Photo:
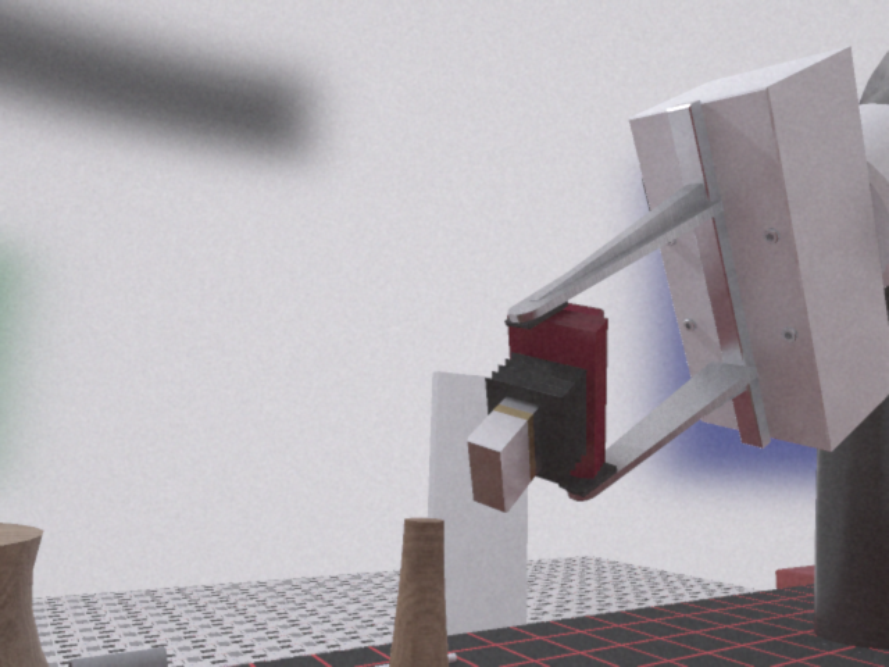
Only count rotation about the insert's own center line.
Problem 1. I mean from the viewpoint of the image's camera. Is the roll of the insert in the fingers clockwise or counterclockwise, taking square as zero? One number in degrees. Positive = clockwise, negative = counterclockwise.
16
